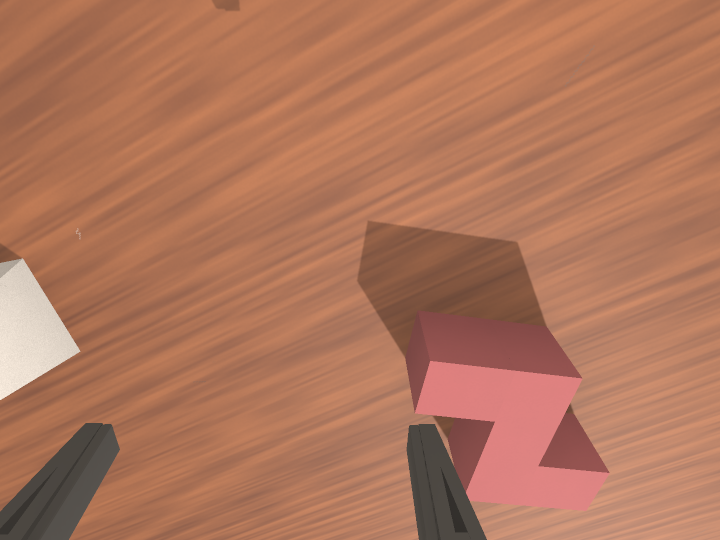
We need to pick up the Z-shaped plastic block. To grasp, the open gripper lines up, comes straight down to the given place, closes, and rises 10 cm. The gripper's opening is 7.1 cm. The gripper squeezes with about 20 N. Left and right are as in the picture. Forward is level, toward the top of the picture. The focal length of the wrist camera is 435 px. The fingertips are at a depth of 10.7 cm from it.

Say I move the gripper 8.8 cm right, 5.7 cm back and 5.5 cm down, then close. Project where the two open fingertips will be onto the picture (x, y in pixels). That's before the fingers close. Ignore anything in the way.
[425, 424] and [592, 425]

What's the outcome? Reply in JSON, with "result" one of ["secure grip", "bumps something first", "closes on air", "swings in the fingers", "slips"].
{"result": "secure grip"}

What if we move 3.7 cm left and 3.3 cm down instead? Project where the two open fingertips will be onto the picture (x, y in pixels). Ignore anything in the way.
[48, 351] and [278, 353]
